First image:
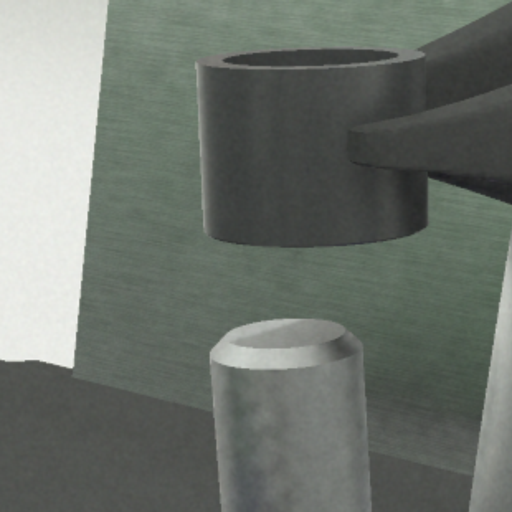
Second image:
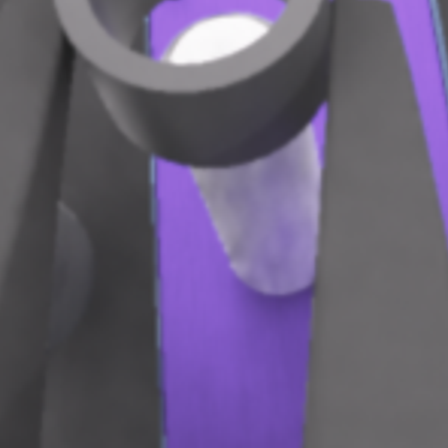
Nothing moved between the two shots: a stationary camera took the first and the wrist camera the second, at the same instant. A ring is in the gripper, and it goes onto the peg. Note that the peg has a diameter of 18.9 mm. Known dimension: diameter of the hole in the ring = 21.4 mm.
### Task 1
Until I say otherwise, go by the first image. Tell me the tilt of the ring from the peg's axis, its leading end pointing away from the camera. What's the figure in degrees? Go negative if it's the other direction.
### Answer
-2
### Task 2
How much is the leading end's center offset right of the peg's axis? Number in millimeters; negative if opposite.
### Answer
4.7
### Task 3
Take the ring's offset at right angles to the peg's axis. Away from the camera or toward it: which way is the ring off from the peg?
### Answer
away
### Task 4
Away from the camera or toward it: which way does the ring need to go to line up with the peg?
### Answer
toward
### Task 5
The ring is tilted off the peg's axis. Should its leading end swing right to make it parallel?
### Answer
yes
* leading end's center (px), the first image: (316, 228)
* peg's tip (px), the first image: (285, 333)
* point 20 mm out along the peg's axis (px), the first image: (274, 172)
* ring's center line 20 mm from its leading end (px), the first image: (311, 63)
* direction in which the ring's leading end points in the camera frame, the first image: [0.03, 0.96, 0.28]
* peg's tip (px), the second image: (227, 66)
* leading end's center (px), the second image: (218, 60)
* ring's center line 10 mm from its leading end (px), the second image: (206, 19)
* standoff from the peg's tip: 12.1 mm
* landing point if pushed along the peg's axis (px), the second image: (232, 106)
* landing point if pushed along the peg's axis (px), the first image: (322, 324)
